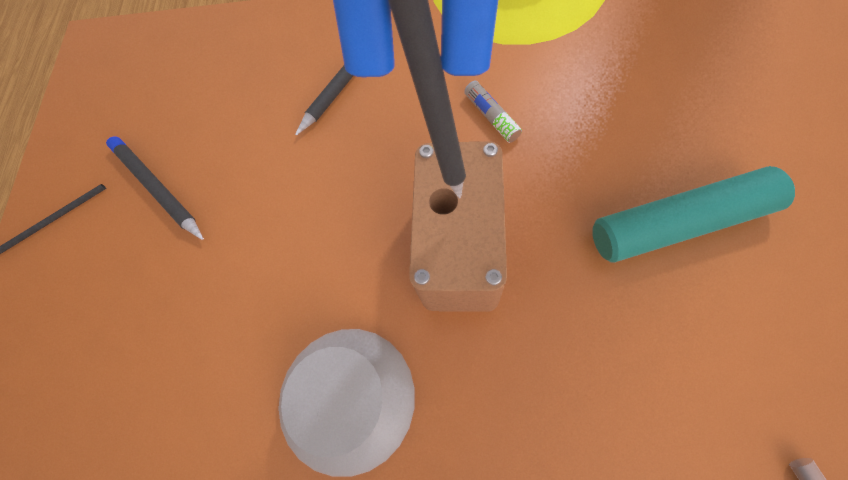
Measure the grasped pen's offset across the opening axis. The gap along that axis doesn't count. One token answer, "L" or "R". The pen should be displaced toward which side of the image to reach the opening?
L
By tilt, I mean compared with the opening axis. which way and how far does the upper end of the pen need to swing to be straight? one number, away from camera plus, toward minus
-6°
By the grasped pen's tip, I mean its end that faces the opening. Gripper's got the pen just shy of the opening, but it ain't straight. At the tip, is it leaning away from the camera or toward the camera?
Toward
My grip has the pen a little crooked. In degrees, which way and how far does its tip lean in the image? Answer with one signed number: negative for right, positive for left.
-6°
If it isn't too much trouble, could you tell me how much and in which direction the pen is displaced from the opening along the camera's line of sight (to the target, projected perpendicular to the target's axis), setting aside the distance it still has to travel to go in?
5.2 mm toward the camera
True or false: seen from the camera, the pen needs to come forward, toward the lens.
False
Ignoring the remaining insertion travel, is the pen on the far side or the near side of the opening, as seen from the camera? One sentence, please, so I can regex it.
It is on the near side.
